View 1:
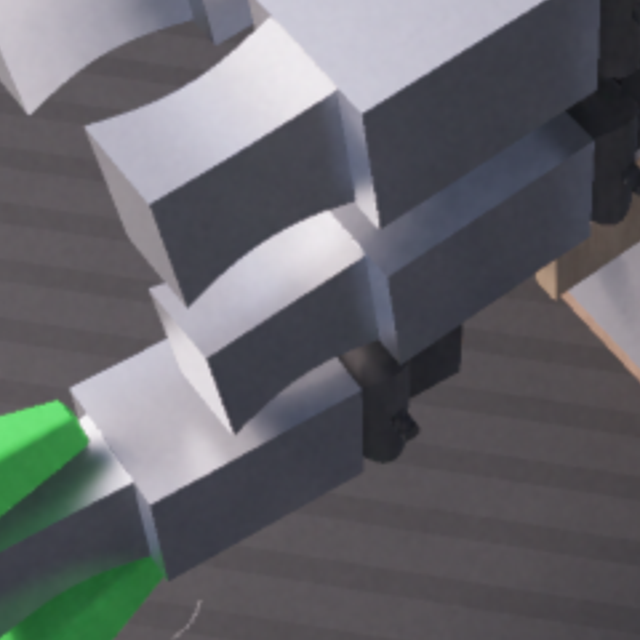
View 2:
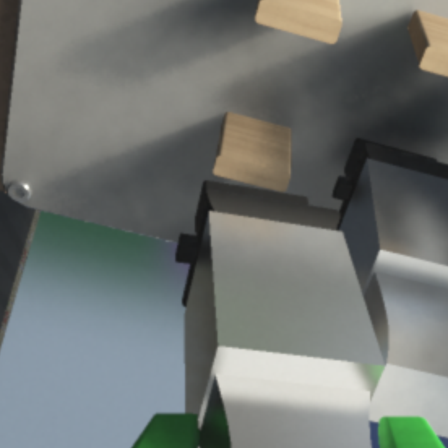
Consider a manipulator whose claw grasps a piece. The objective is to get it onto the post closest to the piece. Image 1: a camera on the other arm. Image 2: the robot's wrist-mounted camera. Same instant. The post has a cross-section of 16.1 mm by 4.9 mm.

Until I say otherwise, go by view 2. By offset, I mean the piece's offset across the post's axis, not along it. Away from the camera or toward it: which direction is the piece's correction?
Away from the camera.
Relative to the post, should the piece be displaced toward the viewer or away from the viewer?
Away from the viewer
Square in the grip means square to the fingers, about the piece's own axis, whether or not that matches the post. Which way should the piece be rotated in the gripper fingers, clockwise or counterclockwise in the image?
Counterclockwise
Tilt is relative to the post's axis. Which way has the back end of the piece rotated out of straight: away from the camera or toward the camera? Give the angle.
Toward the camera, 2°
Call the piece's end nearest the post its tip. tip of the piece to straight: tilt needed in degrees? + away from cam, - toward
-2°
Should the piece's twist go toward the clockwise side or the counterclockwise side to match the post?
clockwise
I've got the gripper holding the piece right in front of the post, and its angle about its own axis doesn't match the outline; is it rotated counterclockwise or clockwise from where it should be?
It's rotated 2° counterclockwise from where it should be.
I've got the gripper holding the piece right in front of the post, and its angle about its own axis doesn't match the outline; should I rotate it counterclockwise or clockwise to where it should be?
Rotate it 2° clockwise.
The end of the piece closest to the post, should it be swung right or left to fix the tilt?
It should be swung right.
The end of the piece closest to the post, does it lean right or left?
It leans left.
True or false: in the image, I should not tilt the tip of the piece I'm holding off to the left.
True
